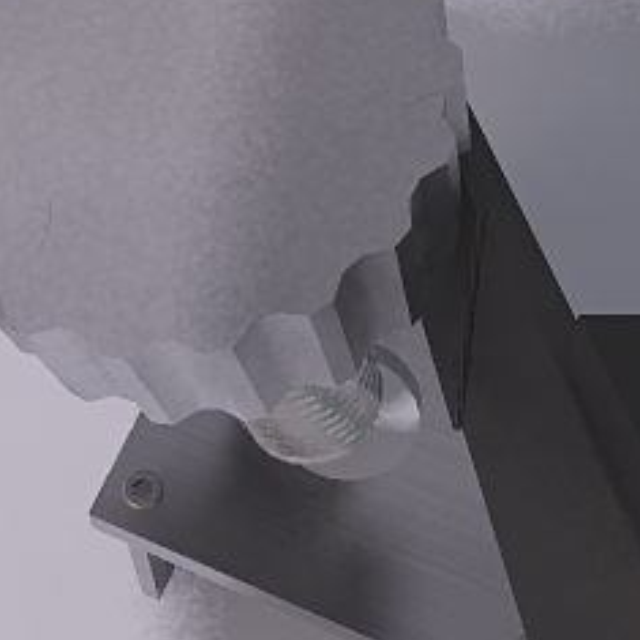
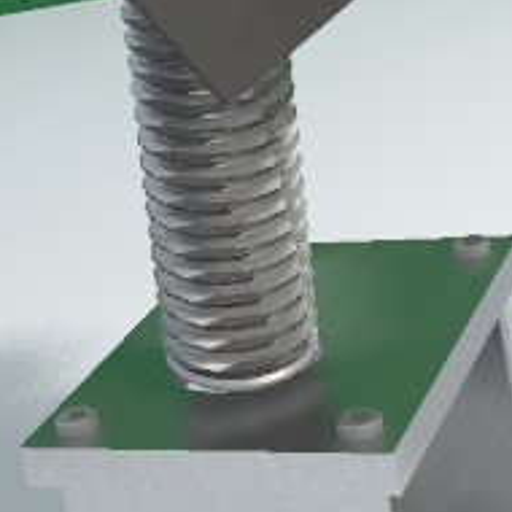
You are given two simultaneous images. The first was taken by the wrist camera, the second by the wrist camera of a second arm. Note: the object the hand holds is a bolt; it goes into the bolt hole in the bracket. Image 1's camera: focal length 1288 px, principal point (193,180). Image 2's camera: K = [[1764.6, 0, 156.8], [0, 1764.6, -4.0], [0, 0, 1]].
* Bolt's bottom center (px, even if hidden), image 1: (310,395)
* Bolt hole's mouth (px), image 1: (345,405)
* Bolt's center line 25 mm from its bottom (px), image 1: (277,323)
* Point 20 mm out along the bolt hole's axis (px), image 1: (351,336)
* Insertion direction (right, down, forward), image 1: [0.06, 0.57, 0.82]
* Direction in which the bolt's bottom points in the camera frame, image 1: [0.23, 0.48, 0.85]
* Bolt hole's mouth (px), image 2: (246,354)
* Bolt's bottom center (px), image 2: (241,349)
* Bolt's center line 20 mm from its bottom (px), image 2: (226,210)
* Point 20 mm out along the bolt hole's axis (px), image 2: (216,210)
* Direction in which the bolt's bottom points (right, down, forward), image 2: [0.11, 0.92, 0.36]
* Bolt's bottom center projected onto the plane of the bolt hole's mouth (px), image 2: (246,370)
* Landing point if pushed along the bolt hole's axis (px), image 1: (309,404)

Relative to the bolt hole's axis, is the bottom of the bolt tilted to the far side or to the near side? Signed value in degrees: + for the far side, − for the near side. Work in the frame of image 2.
+10.0

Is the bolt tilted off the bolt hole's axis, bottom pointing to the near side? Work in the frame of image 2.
No

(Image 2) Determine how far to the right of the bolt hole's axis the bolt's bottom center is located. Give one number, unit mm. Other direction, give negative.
0

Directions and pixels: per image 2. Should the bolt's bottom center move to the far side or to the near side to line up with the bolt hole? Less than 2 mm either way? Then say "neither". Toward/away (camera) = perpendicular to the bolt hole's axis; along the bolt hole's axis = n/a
Far side

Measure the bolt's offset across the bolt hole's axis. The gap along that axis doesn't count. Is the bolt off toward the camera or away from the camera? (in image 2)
toward the camera

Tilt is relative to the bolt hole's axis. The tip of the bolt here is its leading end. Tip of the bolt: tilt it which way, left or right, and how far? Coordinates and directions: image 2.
4.6° to the right

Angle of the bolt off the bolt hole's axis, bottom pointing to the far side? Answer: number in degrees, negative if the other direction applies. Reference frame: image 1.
+6.0
